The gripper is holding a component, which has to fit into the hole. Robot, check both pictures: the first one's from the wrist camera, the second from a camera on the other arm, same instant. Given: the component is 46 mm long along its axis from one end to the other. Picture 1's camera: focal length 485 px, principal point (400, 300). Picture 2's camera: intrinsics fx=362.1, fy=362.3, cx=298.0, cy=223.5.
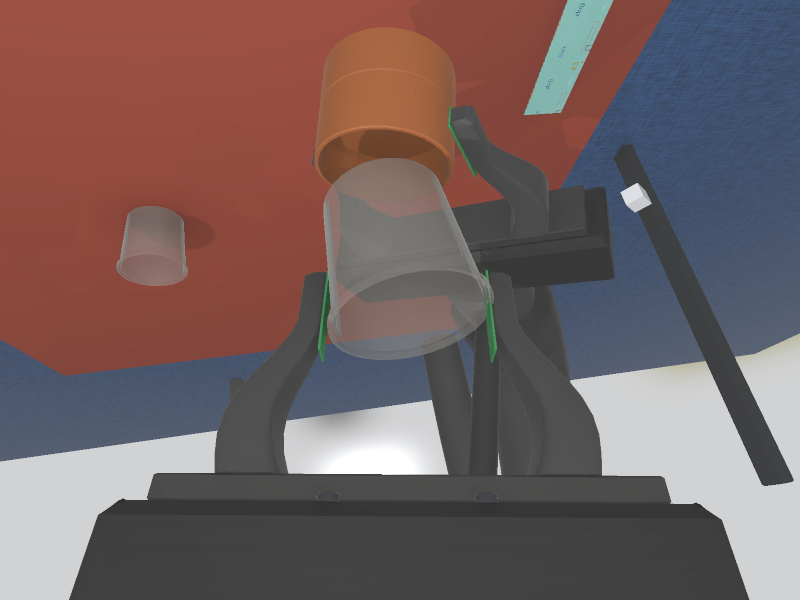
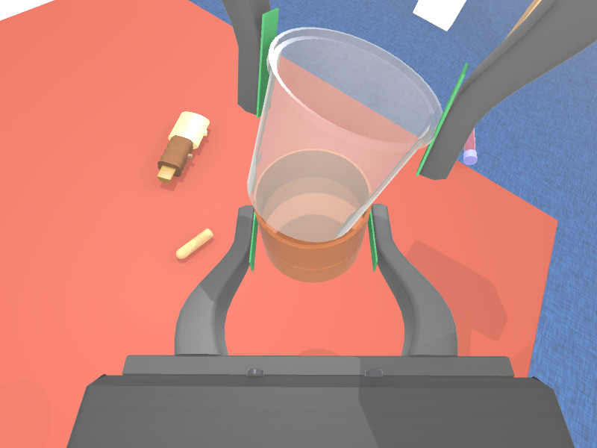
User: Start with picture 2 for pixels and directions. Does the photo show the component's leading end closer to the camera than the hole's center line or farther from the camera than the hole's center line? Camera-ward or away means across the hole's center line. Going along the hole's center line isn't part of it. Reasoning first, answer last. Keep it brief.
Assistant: Picture 2: leading end at (304, 193), hole at (312, 194)
Picture 1: leading end at (383, 205), hole at (384, 170)
Let g be the gap along the axis, d the offset away from picture 2's camera, and s the offset to the right in picture 2
s ≈ -3.0 mm
In picture 2 it looks 0.2 mm out along the axis: 0.55 g + 0.83 d + 0.02 s = 0.2
In picture 1 it looks 11.7 mm out along the axis: 0.85 g - 0.45 d - 0.27 s = 11.7
Solving: g = 9.6 mm, d = -6.1 mm
=> Closer
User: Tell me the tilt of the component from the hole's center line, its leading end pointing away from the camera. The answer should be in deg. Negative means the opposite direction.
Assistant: -8
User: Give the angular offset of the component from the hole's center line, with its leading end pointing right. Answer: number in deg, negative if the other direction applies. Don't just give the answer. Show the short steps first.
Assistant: Leading end at (304, 193)
30 mm back along its center line: (336, 127)
If it were straight, that would be at (301, 134)
The difference has a component of 35.6 px right
At about 3.48 px/mm, that's 35.6 / 3.48 = 10.2 mm
Its back end leans asin(10.2 / 30) = 20° that way, so its leading end points left
=> -20
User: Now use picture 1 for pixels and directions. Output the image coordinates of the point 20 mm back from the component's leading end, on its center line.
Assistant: (394, 251)
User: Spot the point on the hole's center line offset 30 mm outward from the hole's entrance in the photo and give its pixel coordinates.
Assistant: (378, 254)
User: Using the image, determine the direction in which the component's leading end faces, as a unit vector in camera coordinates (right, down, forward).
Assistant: [-0.20, -0.82, 0.53]
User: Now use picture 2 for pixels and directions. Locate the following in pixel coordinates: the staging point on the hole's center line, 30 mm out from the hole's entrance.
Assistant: (311, 141)
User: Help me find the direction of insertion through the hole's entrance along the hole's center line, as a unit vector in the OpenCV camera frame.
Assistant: [0.04, 0.48, 0.87]
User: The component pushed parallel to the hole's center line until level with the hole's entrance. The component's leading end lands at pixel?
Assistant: (304, 207)
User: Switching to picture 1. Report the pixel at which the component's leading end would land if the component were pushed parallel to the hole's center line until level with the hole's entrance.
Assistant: (385, 180)
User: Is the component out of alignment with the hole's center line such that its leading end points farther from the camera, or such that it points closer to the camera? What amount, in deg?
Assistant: 17 deg farther
